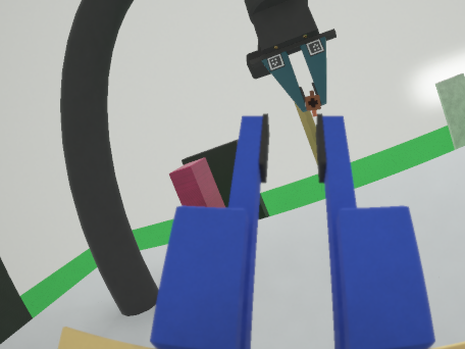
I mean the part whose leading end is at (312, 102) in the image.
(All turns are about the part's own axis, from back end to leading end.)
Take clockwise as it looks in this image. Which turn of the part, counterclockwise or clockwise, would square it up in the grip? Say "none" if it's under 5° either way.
Counterclockwise
